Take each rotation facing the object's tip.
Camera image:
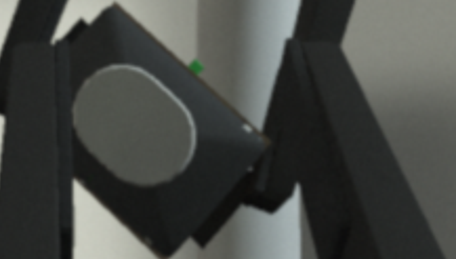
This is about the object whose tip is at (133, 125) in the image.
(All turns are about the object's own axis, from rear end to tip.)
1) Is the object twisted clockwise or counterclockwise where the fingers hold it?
Clockwise
